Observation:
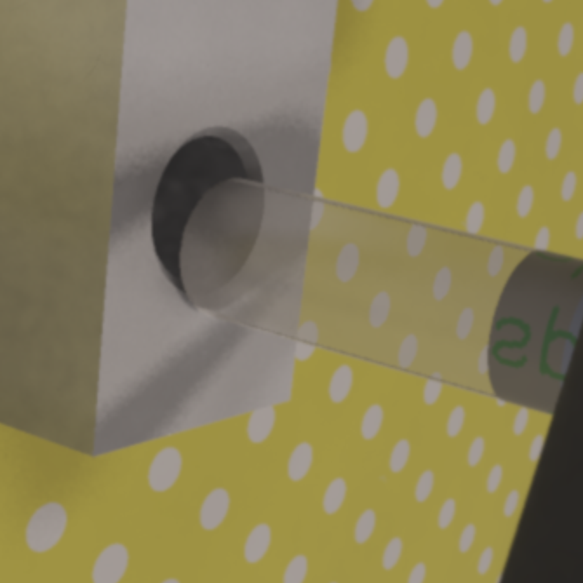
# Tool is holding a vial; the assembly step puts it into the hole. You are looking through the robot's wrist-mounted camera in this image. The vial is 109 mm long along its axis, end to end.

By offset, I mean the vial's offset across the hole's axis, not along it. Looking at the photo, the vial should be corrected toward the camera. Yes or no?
Yes

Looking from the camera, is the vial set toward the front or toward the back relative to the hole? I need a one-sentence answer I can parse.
It is set toward the back.

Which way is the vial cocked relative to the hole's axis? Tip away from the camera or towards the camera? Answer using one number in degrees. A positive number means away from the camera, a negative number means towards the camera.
1

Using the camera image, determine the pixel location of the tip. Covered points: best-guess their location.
[224, 247]

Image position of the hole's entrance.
[211, 211]

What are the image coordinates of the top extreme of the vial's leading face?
[239, 185]

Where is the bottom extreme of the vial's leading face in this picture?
[209, 308]

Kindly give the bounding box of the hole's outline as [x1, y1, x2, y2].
[159, 138, 257, 283]

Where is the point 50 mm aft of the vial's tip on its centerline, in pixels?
[502, 320]

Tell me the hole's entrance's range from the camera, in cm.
20.6 cm

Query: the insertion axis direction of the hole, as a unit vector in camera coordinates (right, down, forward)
[-0.90, -0.27, 0.34]

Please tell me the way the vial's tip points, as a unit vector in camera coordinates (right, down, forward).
[-0.90, -0.26, 0.35]

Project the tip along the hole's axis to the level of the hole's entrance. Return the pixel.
[217, 245]
